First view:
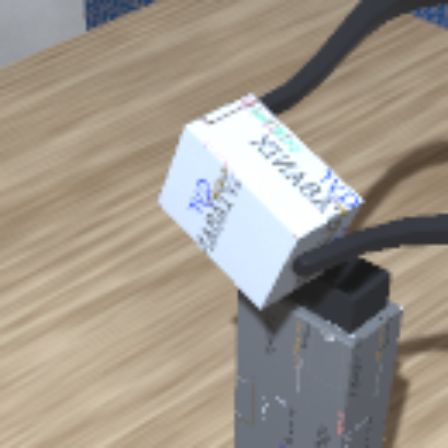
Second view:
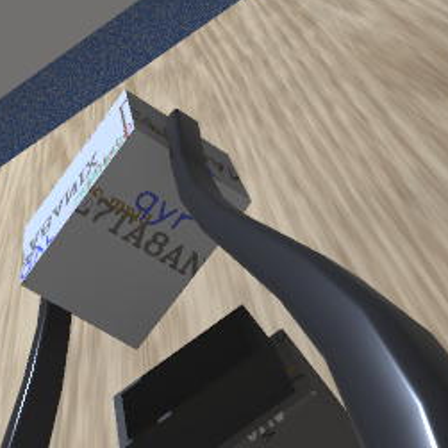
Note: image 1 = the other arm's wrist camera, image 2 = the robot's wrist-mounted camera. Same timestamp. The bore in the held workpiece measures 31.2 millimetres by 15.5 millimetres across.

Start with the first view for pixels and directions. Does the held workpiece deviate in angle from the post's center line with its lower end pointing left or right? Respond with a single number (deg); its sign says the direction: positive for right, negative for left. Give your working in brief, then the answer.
Lower end at (239, 238)
20 mm back along its center line: (265, 181)
If it were straight, that would be at (241, 166)
The difference has a component of 25.1 px right
At about 4.6 px/mm, that's 25.1 / 4.6 = 5.5 mm
Its upper end leans asin(5.5 / 20) = 16° that way, so its lower end points left
So: -16
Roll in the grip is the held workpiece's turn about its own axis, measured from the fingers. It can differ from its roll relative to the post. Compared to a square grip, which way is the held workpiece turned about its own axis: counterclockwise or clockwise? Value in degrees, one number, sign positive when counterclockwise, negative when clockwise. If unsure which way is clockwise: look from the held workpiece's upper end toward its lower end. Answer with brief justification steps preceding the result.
Across its lower end, its midline runs from (189, 187) to (291, 292)
Square in the fingers, that would run from (196, 183) to (284, 295)
So it's rolled about 7° counterclockwise
So: 7
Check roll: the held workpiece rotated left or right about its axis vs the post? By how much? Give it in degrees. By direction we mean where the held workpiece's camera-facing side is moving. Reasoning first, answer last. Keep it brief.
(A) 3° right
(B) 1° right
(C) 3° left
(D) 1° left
Across its lower end, its midline runs from (189, 187) to (291, 292)
Matched to the post, that would run from (186, 188) to (294, 290)
So it's rolled about 3° left
So: C
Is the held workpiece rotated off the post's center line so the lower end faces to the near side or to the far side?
Far side
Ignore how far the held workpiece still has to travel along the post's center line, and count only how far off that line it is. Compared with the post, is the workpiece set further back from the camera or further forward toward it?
Further forward
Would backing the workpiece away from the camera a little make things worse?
No
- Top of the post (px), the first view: (322, 259)
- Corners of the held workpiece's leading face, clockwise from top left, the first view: (157, 203), (219, 171), (321, 273), (260, 311)
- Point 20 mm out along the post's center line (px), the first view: (328, 191)
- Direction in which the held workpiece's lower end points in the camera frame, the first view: [-0.17, 0.58, 0.80]
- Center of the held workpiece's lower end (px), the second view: (185, 248)
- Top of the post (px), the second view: (183, 374)
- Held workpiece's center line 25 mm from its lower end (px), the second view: (79, 184)
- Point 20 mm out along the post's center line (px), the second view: (117, 293)
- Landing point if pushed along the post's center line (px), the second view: (215, 286)
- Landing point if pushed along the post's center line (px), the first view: (238, 272)
